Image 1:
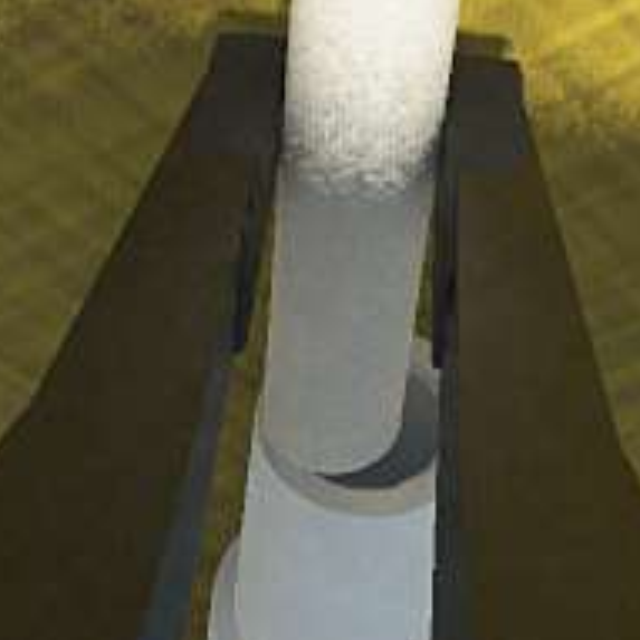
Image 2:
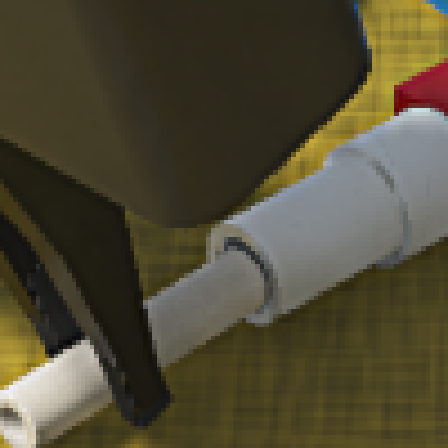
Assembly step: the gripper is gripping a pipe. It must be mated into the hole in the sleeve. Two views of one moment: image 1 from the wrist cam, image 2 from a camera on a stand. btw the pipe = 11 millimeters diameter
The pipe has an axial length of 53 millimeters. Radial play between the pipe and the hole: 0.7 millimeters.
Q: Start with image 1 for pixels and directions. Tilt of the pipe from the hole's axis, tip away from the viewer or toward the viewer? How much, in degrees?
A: Toward, 2°
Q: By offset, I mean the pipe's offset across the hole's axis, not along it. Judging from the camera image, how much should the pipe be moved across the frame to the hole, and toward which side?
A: 3 mm toward the right
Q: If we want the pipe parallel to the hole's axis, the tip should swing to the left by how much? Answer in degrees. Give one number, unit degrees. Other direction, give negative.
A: 2
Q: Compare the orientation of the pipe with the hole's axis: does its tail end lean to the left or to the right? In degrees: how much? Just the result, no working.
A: Left, 2°
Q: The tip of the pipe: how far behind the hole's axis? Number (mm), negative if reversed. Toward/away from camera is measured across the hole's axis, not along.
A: -2
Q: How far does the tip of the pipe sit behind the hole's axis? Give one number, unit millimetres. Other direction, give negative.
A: -2
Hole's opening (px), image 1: (370,416)
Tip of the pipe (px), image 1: (332,416)
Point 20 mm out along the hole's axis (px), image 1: (398,262)
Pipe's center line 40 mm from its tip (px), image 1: (370,51)
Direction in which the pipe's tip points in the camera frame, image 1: [-0.16, 0.77, 0.62]
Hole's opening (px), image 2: (243,274)
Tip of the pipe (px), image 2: (245,278)
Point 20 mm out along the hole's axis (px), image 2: (155,322)
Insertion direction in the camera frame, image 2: [0.73, -0.49, 0.47]
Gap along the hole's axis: 2 mm
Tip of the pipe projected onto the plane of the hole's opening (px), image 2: (255,272)
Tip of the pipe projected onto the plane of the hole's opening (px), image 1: (329,433)
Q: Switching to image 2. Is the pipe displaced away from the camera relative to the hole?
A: No
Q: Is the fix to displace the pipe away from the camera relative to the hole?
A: Yes
